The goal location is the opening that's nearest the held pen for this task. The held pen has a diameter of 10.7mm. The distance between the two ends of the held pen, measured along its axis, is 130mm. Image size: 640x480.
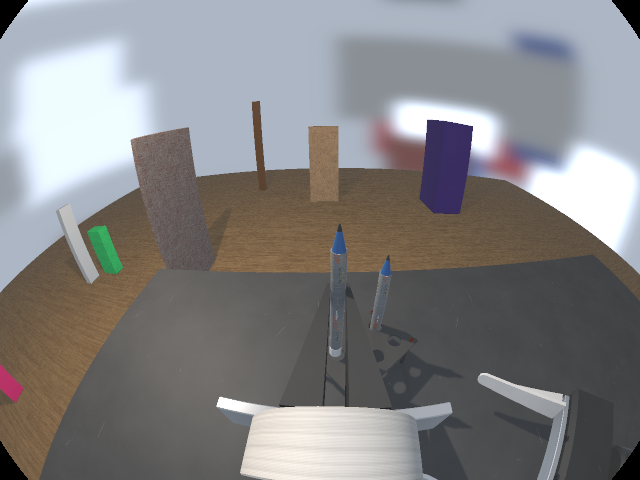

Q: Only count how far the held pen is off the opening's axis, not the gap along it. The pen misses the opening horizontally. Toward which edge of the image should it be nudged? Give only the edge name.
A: right
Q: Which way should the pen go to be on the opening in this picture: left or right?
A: right
